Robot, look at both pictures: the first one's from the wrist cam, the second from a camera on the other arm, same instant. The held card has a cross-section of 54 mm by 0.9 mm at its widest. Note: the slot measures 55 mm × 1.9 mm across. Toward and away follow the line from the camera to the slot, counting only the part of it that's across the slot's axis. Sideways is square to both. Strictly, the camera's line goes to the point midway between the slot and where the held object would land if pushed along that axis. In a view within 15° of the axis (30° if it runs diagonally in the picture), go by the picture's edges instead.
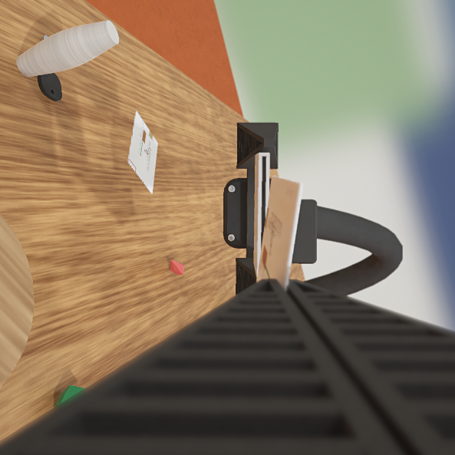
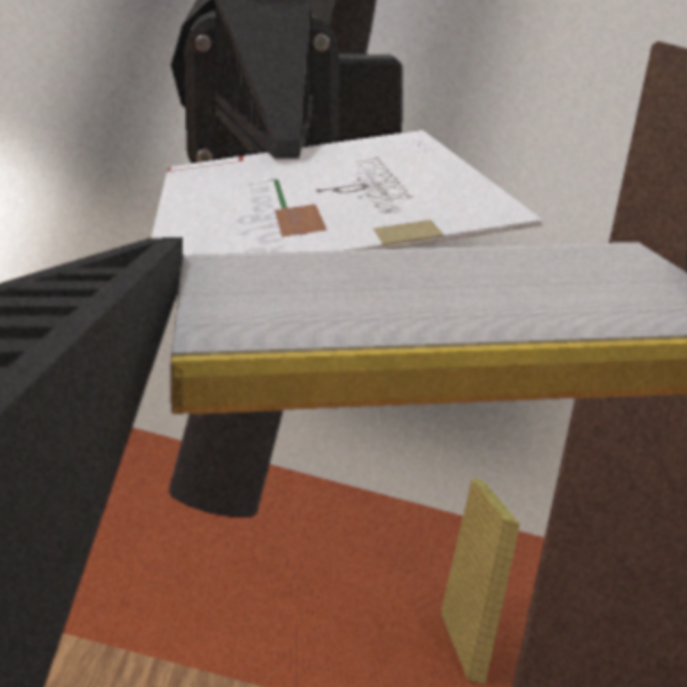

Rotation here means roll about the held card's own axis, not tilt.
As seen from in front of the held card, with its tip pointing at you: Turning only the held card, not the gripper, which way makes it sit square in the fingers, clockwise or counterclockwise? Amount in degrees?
clockwise, 7.4 degrees

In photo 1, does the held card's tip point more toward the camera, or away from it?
away
